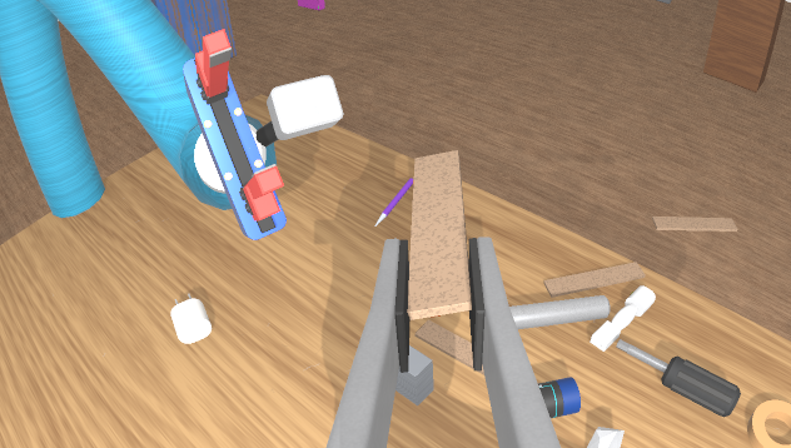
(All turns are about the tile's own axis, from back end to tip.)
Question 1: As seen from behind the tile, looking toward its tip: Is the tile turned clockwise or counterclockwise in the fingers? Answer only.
counterclockwise

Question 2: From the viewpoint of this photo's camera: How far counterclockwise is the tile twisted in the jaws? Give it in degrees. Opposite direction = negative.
11

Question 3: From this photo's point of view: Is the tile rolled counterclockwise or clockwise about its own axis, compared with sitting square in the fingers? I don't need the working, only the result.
counterclockwise
